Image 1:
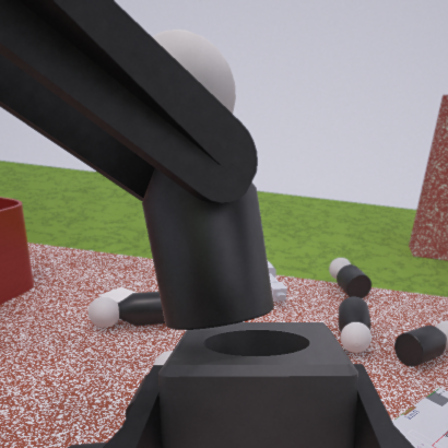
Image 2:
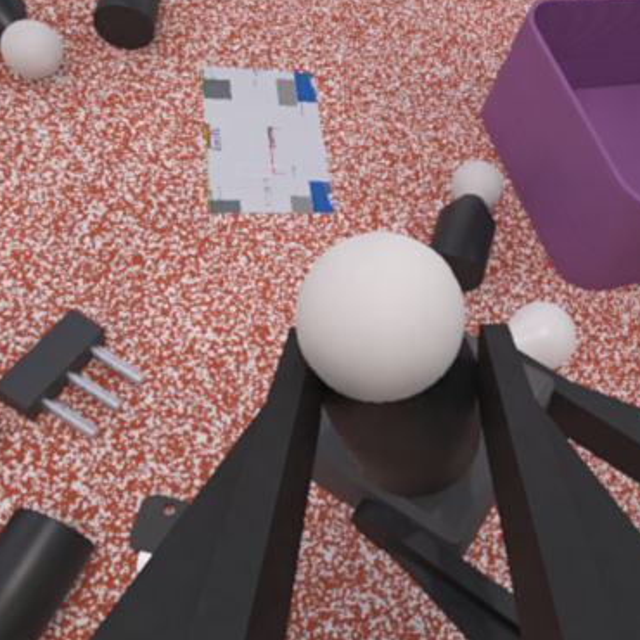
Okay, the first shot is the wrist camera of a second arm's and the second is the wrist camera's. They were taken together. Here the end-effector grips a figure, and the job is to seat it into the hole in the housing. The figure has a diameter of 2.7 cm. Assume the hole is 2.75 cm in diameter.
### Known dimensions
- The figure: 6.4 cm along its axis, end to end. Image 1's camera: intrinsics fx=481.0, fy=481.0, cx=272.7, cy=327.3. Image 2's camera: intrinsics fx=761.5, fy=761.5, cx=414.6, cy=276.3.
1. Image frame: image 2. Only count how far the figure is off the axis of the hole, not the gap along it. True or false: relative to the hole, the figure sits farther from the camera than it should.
False

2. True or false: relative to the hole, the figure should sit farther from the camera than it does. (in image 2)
True

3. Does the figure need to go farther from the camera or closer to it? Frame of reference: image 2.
Farther from the camera, by 10 mm.

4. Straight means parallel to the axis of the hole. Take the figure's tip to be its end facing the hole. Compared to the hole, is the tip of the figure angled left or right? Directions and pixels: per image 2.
Right.

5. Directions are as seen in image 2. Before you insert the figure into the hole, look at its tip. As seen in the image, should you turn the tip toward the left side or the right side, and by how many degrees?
The left side, 6 degrees

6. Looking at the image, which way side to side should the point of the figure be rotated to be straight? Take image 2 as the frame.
Left

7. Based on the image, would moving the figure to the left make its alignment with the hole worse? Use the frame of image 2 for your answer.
Yes

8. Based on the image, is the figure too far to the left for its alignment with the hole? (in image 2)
Yes

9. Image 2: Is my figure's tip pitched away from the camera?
Yes.

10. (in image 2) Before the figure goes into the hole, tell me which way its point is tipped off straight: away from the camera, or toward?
Away
